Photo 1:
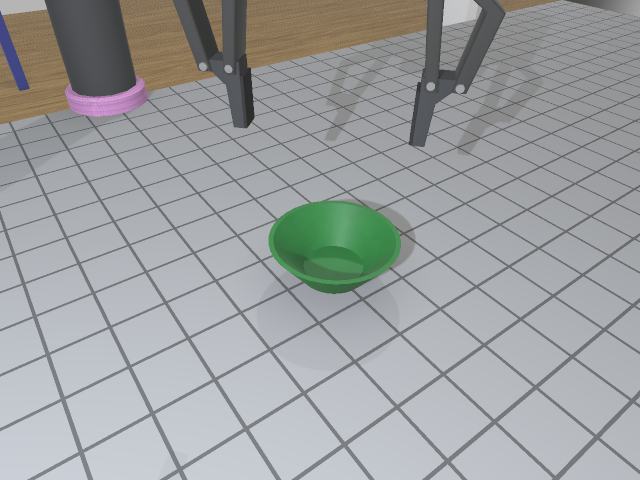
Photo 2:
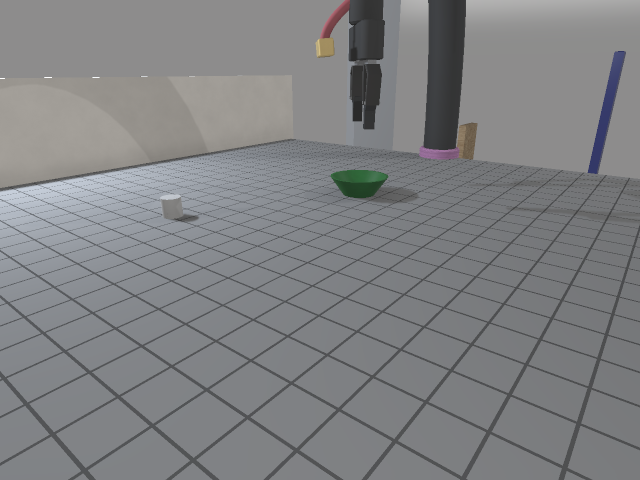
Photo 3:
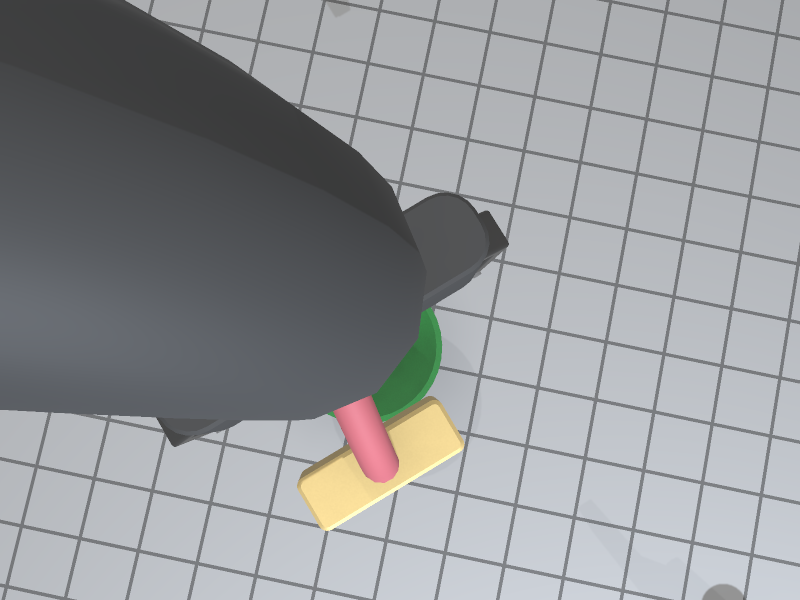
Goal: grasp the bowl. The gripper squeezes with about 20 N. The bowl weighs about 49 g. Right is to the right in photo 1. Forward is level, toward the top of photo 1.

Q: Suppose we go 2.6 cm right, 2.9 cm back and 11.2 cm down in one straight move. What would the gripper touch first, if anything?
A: The bowl
